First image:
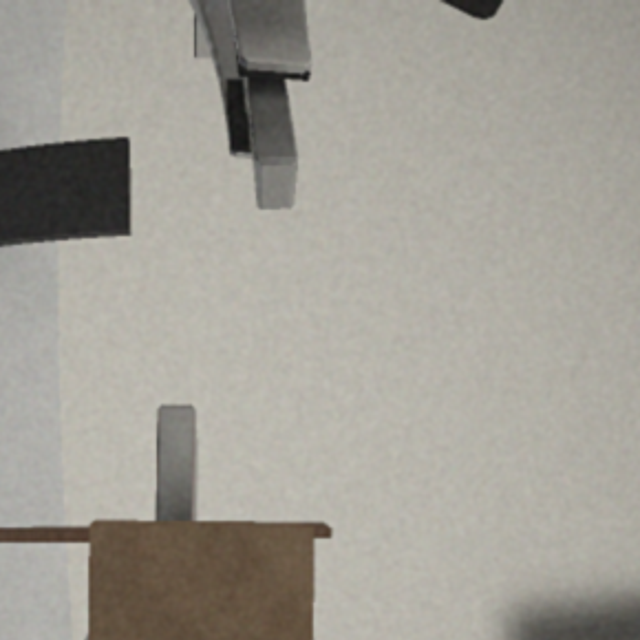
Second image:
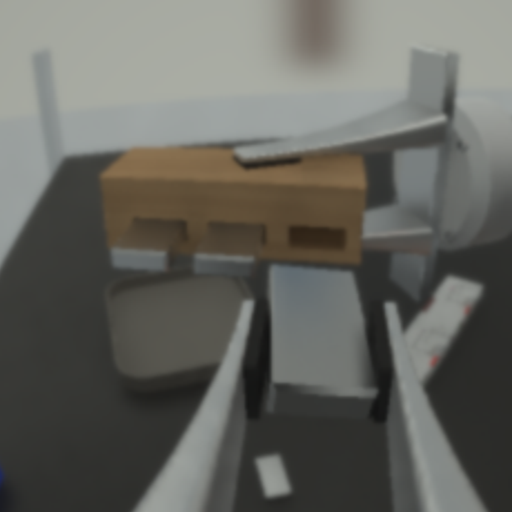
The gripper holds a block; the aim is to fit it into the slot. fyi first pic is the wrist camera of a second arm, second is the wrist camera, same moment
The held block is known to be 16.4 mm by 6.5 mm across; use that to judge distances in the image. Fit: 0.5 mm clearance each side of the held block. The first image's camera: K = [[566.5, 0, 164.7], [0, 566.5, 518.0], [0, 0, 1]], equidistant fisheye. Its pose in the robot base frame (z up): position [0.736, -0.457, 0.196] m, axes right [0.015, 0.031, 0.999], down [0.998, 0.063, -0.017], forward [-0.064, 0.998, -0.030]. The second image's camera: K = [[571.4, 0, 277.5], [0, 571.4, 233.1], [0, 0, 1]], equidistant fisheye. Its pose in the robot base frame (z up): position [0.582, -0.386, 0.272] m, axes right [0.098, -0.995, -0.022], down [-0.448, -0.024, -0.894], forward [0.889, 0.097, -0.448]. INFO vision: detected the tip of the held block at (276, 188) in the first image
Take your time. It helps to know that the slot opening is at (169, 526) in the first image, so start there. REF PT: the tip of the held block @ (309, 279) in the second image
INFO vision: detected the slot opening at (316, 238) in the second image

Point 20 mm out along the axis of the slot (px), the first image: (171, 382)
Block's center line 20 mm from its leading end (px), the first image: (264, 96)
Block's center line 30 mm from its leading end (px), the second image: (320, 381)
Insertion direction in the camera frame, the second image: [0.10, -0.42, 0.90]
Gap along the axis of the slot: 53.6 mm
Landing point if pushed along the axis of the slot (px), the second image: (318, 186)
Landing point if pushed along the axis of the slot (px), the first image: (291, 527)
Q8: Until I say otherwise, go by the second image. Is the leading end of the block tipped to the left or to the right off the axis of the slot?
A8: Left
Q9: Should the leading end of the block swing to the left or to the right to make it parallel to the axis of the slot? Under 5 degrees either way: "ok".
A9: Right
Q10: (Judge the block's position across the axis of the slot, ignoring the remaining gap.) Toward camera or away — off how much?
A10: 16.4 mm toward the camera.
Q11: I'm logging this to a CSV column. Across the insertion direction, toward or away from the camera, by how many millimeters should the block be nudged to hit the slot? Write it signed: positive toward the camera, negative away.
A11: -16.4
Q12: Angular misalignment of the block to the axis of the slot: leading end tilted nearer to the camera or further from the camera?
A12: Nearer
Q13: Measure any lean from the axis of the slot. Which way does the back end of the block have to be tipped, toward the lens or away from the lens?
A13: Toward the lens
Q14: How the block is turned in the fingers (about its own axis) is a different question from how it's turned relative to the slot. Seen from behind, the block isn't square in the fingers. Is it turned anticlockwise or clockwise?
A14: clockwise
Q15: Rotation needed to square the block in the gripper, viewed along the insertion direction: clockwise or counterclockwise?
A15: Counterclockwise
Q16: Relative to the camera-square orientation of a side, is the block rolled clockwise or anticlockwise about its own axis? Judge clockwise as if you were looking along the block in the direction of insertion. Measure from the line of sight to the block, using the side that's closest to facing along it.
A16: Clockwise
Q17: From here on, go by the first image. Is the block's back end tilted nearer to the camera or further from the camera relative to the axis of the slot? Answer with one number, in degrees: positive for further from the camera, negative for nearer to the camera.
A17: -6
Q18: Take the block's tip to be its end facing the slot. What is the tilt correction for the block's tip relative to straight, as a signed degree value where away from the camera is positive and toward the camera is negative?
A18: -6°
